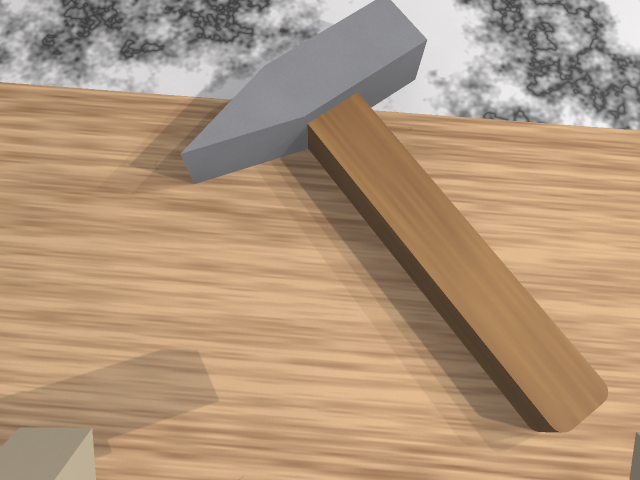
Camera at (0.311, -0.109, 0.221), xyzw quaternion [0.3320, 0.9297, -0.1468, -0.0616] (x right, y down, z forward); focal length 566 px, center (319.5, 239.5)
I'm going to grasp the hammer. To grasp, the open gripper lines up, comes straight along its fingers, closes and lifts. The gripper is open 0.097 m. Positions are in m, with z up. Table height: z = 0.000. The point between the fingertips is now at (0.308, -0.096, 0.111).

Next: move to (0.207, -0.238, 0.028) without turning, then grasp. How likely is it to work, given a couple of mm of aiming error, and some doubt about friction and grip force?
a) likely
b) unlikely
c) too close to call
b
